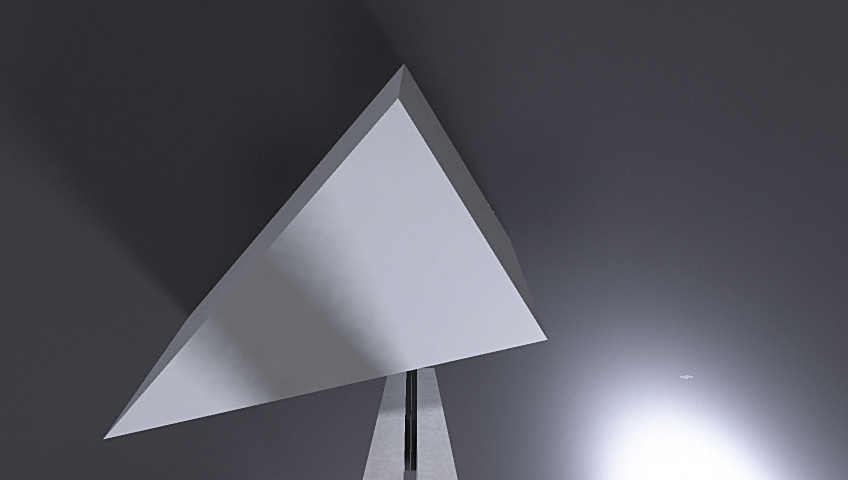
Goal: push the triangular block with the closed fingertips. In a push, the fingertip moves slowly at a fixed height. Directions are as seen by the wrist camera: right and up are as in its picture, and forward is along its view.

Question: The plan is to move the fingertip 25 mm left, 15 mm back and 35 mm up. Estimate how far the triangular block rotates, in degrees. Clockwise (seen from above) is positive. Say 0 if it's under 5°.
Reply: 37
